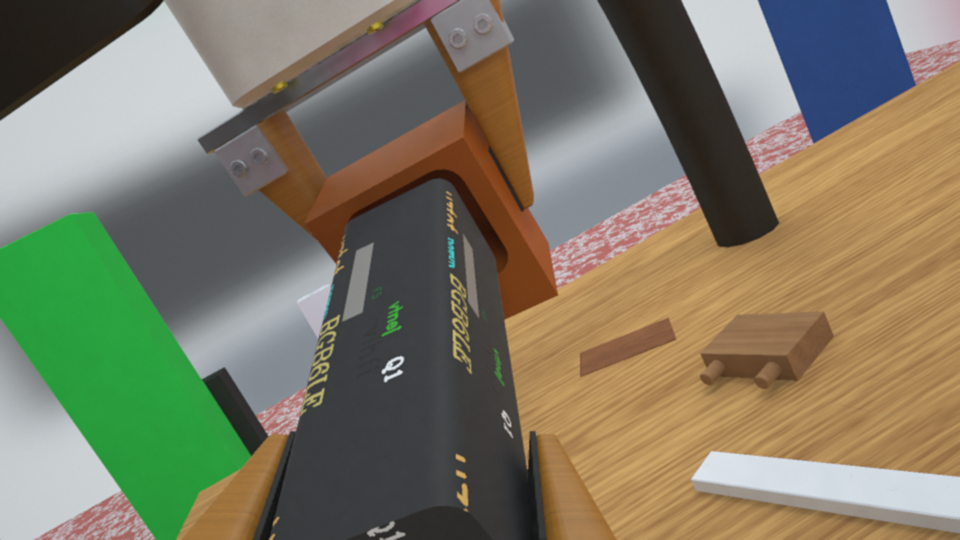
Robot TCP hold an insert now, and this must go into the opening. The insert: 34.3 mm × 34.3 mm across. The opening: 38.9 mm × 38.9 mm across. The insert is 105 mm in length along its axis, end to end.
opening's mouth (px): (428, 244)
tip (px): (421, 247)
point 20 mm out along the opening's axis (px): (423, 279)
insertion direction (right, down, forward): [0.00, -0.52, 0.86]
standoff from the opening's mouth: 6.1 mm
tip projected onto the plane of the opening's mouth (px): (423, 237)
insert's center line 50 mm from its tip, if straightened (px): (404, 357)
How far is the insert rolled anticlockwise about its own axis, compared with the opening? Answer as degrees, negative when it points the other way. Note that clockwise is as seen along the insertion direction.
-2
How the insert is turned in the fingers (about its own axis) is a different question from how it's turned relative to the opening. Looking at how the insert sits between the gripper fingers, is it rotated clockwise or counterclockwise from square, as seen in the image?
Counterclockwise
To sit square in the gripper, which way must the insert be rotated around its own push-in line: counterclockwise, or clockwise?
It must be rotated clockwise, by 27 degrees.
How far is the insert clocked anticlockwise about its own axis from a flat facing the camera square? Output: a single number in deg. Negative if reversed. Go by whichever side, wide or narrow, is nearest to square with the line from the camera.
31
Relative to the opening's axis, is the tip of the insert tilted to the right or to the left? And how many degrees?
left, 4 degrees
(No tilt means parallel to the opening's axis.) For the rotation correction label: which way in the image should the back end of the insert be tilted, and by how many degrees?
Left, 4°
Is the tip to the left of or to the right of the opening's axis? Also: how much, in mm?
left, 1.9 mm
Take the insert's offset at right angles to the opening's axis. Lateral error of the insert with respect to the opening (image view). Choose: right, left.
Left
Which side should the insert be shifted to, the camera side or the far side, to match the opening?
The far side, 2.0 mm.
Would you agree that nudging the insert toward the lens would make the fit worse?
Yes
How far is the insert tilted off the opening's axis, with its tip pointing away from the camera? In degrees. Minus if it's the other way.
-1
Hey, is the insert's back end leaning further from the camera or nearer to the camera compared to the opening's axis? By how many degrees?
further, 1 degree
